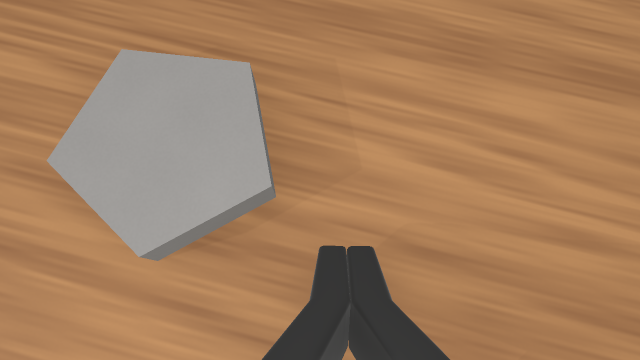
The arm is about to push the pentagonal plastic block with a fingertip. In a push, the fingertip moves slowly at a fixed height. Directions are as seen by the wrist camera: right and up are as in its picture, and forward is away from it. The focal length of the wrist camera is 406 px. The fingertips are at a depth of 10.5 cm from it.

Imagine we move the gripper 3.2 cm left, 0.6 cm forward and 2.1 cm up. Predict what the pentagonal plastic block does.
It slides along with almost no turn.
